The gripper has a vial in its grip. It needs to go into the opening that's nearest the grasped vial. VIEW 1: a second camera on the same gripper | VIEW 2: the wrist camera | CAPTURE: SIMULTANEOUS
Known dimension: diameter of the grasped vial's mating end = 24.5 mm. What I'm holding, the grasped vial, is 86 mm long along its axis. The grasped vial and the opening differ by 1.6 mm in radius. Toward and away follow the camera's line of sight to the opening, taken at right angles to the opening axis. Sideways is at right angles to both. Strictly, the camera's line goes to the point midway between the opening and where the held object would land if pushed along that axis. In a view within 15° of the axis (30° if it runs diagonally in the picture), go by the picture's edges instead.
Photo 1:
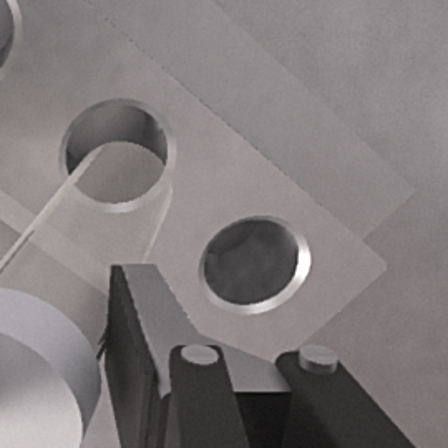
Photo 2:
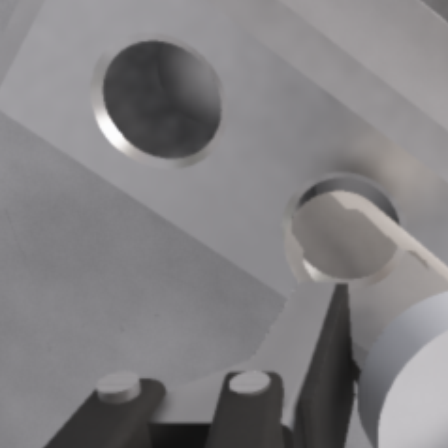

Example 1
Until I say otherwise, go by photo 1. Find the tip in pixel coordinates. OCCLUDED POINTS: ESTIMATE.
(123, 187)
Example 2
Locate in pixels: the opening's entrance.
(117, 157)
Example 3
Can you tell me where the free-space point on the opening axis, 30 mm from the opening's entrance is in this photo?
(135, 196)
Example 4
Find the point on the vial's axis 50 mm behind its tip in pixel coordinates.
(62, 286)
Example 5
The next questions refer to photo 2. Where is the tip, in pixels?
(336, 241)
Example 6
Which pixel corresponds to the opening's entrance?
(344, 232)
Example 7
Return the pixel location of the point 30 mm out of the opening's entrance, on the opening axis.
(326, 282)
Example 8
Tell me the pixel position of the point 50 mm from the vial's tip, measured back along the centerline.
(401, 319)
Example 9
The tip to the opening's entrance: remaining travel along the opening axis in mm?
14.2 mm
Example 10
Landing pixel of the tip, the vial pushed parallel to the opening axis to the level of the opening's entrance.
(344, 220)
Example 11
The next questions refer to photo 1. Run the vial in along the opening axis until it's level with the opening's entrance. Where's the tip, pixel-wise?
(116, 169)
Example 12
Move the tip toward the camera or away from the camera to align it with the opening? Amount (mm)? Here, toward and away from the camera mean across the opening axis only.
Toward, 2.9 mm
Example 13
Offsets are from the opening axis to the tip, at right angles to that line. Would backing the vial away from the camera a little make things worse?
Yes
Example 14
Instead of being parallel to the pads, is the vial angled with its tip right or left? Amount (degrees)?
Right, 21°
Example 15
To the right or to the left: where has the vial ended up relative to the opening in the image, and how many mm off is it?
To the left, 1.5 mm
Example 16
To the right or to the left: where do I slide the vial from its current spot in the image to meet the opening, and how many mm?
To the right, 1.5 mm
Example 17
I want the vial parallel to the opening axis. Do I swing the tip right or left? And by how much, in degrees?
Left, 21°
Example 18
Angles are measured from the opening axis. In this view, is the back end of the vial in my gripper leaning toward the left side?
Yes
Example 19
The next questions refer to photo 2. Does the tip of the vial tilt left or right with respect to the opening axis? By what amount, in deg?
Left, 18°
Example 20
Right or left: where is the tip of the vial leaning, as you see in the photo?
left
